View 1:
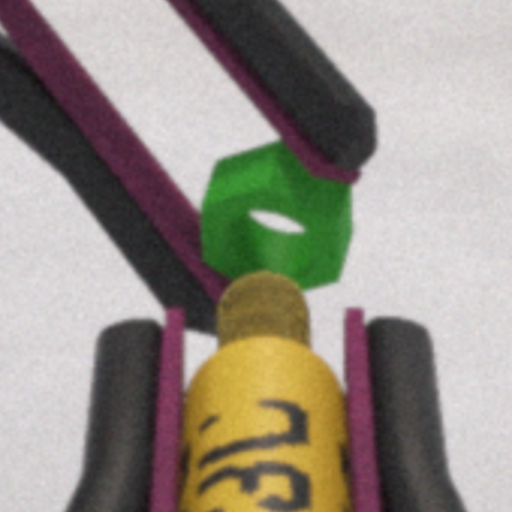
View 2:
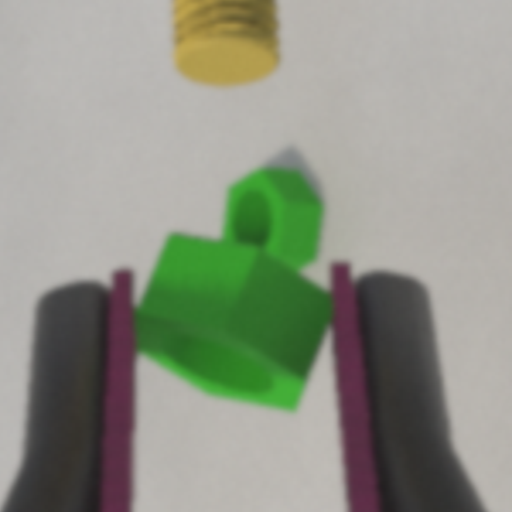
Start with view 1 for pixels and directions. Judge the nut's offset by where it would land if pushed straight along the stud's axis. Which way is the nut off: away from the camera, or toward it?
away
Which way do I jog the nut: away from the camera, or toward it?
toward
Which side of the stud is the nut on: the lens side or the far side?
the far side
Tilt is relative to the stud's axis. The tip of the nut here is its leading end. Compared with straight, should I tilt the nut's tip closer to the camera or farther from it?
Closer to the camera.
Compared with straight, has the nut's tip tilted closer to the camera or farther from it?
Farther from the camera.
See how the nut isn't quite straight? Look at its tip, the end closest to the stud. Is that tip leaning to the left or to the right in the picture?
Left
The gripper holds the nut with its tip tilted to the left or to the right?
The tip is tilted to the left.
